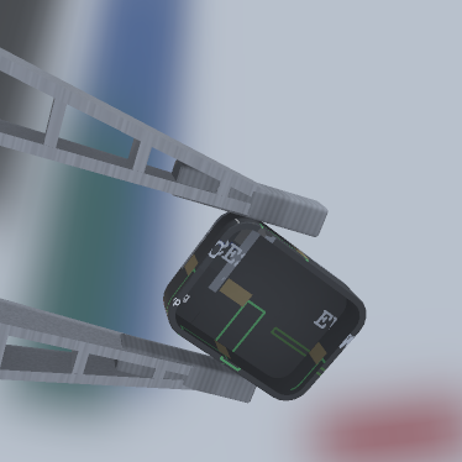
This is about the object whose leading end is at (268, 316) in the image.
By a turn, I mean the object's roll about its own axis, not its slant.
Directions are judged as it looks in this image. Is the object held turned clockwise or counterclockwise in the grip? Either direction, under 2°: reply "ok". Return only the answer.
Clockwise
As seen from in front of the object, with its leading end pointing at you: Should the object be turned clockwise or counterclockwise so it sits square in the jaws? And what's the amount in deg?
Counterclockwise, 19°
